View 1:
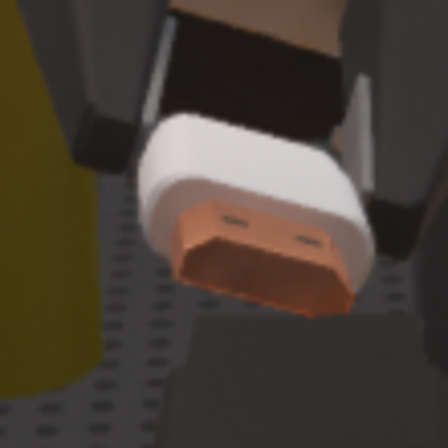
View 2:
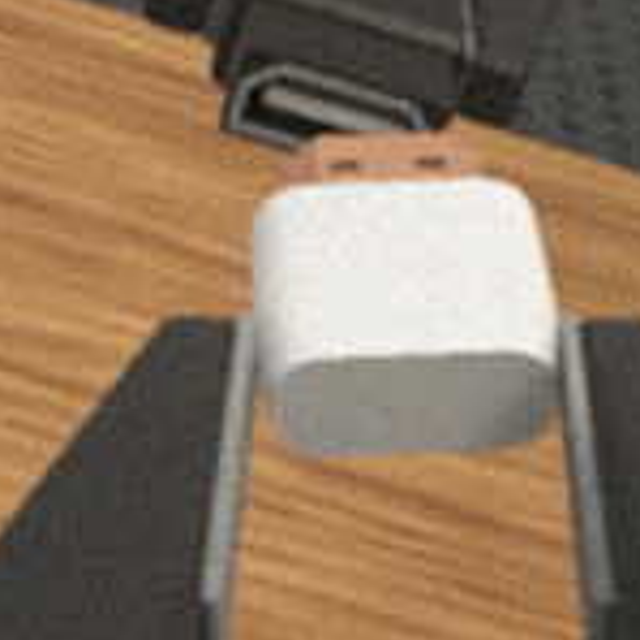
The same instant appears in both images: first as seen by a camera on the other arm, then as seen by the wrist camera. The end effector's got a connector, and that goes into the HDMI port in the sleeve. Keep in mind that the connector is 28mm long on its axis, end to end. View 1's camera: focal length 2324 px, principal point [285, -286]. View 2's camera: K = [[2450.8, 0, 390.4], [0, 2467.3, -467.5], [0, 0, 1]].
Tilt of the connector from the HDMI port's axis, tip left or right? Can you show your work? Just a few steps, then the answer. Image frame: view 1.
Tip at [267, 276]
20 mm back along its center line: [249, 197]
If it were straight, that would be at [274, 179]
The difference has a component of 24.0 px left
At about 11.57 px/mm, that's 24.0 / 11.57 = 2.1 mm
Its rear end leans asin(2.1 / 20) = 6° that way, so its tip points right
So: Right
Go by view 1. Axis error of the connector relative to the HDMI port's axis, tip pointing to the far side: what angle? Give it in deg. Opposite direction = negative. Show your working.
Tip at [267, 276]
20 mm back along its center line: [249, 197]
If it were straight, that would be at [274, 179]
The difference has a component of 18.5 px to the far side
At about 10.96 px/mm, that's 18.5 / 10.96 = 1.7 mm
Its rear end leans asin(1.7 / 20) = 5° that way, so its tip points to the near side
So: -5
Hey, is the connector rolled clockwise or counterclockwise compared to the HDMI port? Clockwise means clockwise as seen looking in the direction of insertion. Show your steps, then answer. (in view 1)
Across its tip, its midline runs from [181, 253] to [353, 299]
Matched to the HDMI port, that would run from [178, 280] to [357, 271]
So it's rolled about 18° counterclockwise
So: Counterclockwise
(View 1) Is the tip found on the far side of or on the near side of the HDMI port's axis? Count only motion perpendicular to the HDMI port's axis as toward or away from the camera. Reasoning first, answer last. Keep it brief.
View 1: tip at [267, 276], HDMI port at [307, 361]
View 2: tip at [383, 160], HDMI port at [335, 120]
Let g be the gap along the axis, d the offset away from view 1's camera, and s the offset to the right in view 1
s ≈ -3.3 mm
In view 1 it looks 6.3 mm out along the axis: 0.44 g - 0.9 d - 0.02 s = 6.3
In view 2 it looks 2.6 mm out along the axis: 0.4 g + 0.9 d - 0.17 s = 2.6
Solving: g = 9.8 mm, d = -2.1 mm
So: Near side
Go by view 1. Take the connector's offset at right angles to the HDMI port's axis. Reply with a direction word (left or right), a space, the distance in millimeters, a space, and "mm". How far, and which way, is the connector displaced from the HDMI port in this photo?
left 3.3 mm
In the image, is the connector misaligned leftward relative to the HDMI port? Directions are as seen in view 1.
Yes
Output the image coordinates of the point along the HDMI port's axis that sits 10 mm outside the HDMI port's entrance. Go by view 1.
[309, 303]
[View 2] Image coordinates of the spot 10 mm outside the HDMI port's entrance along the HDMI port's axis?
[331, 177]
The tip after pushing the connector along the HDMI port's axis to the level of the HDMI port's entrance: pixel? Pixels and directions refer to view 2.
[384, 104]
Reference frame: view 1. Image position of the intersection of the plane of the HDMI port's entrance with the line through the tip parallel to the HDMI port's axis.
[264, 332]
